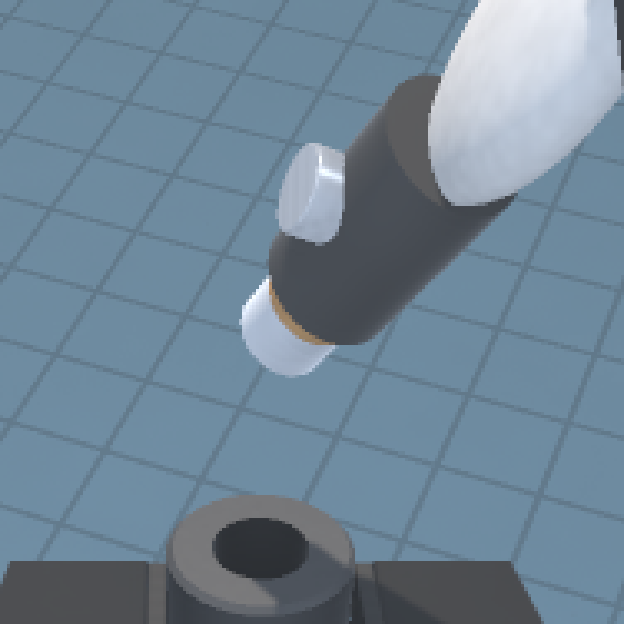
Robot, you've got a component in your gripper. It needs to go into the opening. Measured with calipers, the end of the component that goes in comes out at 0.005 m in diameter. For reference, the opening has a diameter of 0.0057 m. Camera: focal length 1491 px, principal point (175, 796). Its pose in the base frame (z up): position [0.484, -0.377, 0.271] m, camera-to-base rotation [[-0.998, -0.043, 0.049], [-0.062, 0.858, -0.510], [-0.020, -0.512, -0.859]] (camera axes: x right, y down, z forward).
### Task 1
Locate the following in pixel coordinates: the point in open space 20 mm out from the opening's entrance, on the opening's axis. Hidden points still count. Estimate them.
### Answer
(278, 224)
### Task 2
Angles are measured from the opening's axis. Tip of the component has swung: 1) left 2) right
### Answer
1
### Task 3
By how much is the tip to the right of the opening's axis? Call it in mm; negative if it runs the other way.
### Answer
0
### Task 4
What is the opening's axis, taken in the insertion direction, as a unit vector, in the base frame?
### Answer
[0.01, 0.19, -0.98]
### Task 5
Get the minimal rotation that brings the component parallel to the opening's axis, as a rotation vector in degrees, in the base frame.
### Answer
[23, 26, 5]
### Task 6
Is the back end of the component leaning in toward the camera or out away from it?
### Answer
toward
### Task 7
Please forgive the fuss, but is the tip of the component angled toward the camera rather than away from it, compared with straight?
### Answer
No
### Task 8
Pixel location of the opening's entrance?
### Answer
(260, 547)
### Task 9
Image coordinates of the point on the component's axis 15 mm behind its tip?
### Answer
(440, 160)
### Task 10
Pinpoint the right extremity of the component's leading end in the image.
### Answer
(322, 349)
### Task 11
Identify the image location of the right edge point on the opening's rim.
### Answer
(309, 550)
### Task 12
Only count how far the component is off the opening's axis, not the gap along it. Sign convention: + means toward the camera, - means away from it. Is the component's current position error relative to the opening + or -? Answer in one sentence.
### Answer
The error is -.
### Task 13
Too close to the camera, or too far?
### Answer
Too far.
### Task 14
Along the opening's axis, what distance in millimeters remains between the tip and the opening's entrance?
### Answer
13 mm
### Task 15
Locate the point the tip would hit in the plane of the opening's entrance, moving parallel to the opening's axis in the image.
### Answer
(270, 526)
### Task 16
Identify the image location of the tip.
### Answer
(281, 335)
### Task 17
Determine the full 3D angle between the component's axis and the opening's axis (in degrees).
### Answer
35
